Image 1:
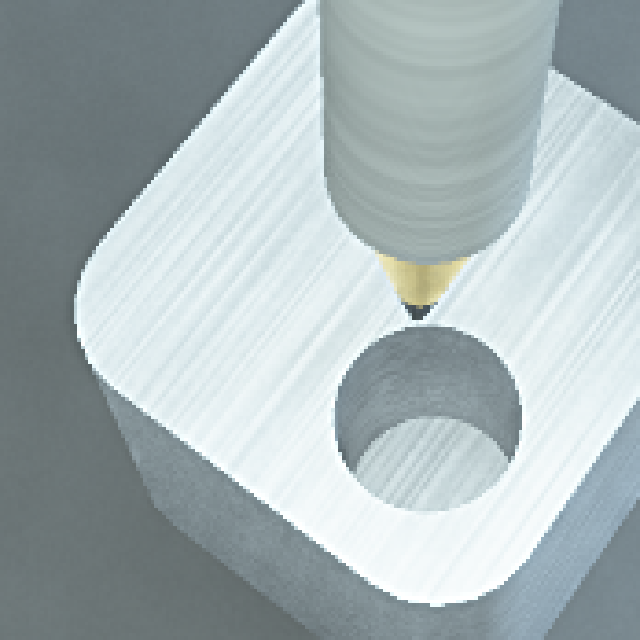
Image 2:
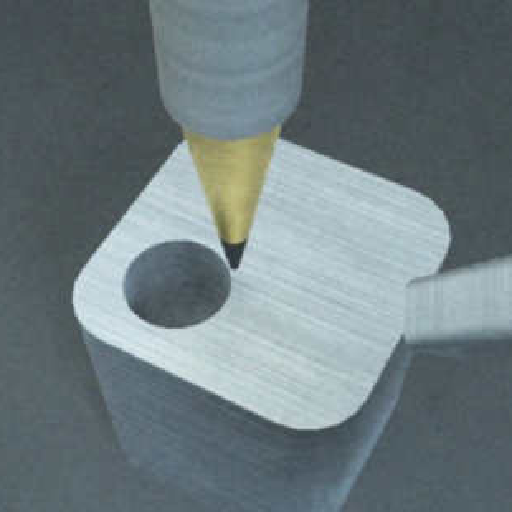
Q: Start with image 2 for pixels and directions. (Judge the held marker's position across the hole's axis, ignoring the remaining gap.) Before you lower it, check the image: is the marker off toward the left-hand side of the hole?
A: No
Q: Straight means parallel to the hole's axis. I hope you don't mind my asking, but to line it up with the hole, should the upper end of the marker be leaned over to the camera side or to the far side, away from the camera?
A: Far side
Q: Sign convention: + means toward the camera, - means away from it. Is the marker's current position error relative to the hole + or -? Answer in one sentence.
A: The error is -.
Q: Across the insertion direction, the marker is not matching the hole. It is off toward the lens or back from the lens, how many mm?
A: Back from the lens, 1.4 mm.
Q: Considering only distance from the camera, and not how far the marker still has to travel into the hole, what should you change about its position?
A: Move it closer to the camera
